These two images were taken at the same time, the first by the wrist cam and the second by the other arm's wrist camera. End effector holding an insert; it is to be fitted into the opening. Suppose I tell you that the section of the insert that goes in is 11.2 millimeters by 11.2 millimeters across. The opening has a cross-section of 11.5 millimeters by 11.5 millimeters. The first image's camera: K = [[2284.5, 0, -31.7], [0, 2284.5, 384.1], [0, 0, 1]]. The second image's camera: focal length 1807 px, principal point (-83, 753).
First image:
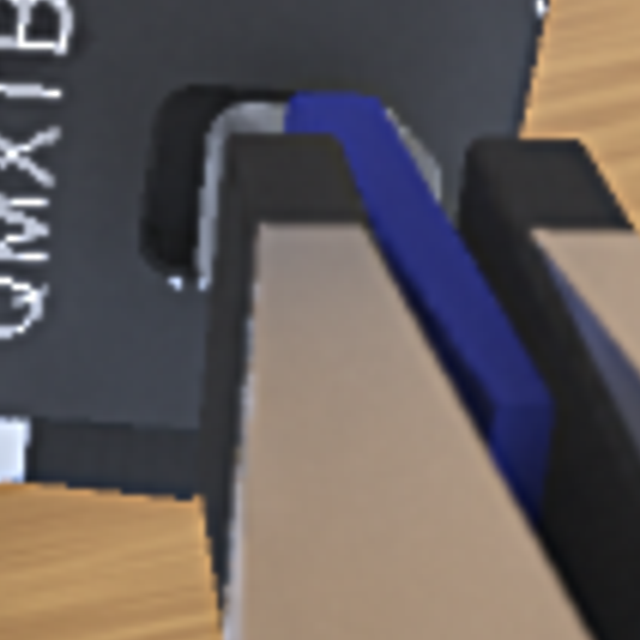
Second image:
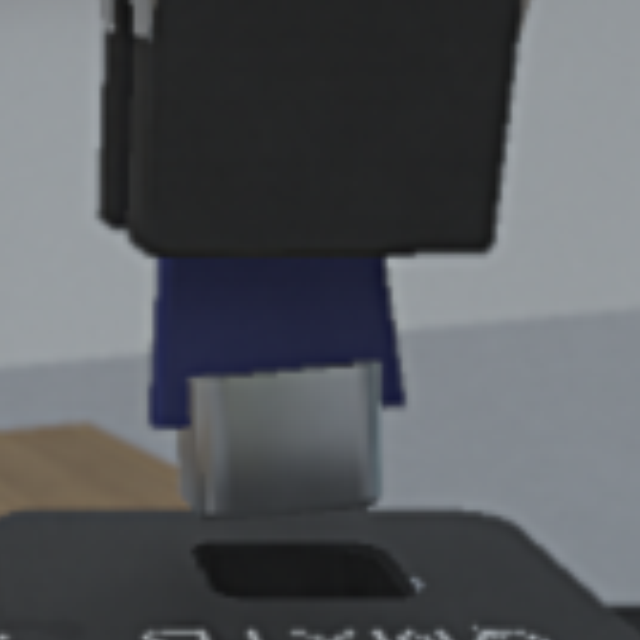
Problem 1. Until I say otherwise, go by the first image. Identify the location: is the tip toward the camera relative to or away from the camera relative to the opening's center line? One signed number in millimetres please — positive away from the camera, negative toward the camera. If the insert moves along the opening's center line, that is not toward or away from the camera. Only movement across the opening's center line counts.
-0.5

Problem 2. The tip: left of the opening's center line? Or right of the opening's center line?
Right

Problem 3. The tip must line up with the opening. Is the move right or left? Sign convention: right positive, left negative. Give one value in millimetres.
-2.4

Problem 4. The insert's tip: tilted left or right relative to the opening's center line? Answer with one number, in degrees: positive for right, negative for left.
-8

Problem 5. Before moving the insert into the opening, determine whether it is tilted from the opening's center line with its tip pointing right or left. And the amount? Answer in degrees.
Left, 8°

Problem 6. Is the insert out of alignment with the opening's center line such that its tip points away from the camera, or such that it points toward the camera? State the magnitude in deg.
Away, 3°
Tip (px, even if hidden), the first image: (295, 195)
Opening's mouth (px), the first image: (250, 188)
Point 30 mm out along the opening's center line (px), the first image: (315, 440)
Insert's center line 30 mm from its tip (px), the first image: (454, 407)
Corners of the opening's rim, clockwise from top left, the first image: (166, 90), (362, 105), (331, 281), (143, 267)
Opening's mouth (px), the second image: (300, 569)
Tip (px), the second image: (277, 501)
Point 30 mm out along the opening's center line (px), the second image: (344, 52)
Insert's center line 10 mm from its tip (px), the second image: (271, 338)
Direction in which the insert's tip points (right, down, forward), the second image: [0.09, 0.96, 0.28]
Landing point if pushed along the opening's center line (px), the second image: (273, 559)
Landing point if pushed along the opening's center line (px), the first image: (288, 170)

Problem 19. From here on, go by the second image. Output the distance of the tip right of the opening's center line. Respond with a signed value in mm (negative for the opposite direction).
-1.7

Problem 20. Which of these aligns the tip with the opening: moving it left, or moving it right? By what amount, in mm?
Right, 1.7 mm
